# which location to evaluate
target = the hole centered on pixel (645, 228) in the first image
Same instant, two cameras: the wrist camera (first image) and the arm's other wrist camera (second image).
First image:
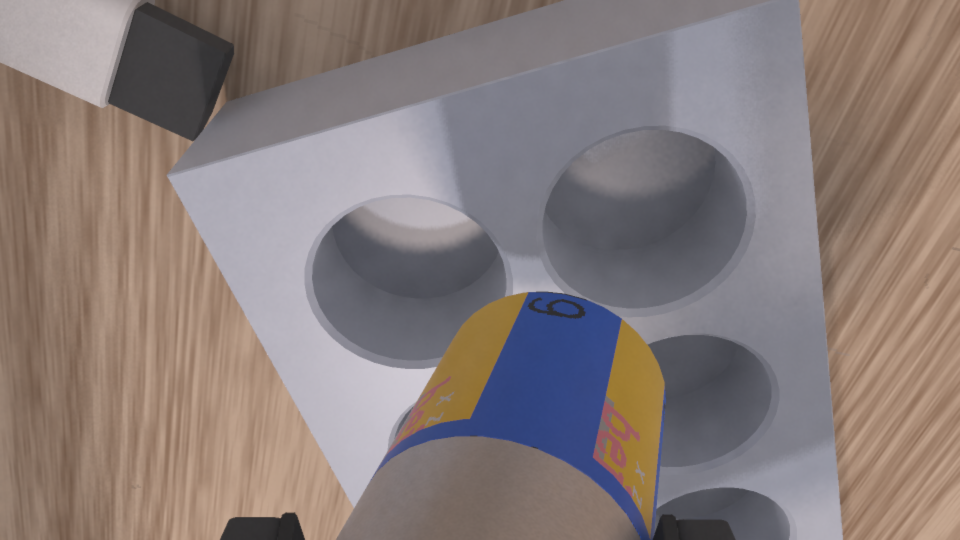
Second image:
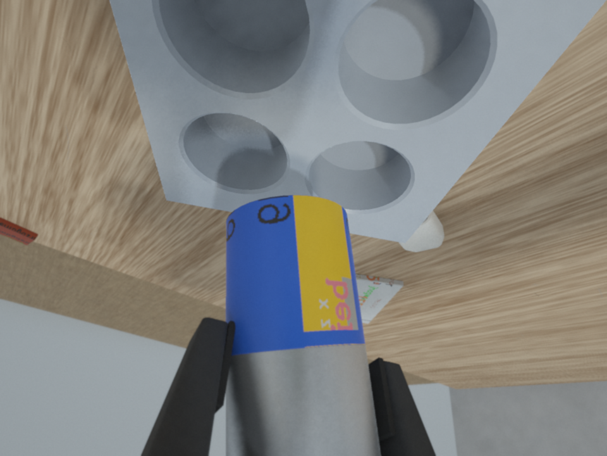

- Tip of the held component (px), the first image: (552, 389)
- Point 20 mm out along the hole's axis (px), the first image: (669, 294)
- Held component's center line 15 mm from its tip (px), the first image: (531, 453)
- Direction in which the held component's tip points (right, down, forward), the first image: [0.25, -0.41, 0.88]
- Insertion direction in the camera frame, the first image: [0.00, -0.52, 0.85]
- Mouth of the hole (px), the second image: (235, 158)
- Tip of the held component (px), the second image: (287, 221)
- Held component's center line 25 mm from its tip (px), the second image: (293, 314)
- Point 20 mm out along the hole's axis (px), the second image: (220, 206)
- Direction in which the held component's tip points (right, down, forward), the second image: [-0.08, -0.93, 0.36]
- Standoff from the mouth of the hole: 26.1 mm
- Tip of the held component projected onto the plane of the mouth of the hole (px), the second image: (297, 154)
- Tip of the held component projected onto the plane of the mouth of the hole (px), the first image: (541, 291)
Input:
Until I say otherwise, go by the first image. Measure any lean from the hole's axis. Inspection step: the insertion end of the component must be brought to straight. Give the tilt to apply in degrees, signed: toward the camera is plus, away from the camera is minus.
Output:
10°
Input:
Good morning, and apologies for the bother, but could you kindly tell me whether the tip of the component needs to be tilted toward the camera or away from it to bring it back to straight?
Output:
Toward
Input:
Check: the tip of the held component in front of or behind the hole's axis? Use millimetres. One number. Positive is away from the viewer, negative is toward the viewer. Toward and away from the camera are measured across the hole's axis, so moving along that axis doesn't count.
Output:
8.0
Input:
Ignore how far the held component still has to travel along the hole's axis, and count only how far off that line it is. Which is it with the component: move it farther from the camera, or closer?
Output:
Move it closer to the camera, 8.0 mm.
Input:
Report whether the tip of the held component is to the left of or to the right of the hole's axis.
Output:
Left
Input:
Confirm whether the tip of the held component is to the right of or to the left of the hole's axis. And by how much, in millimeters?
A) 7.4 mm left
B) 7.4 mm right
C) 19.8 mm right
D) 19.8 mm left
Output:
D
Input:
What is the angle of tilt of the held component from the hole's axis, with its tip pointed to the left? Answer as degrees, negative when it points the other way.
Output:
-13
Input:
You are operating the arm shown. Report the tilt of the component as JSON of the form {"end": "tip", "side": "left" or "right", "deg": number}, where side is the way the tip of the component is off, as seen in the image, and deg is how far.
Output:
{"end": "tip", "side": "right", "deg": 13}
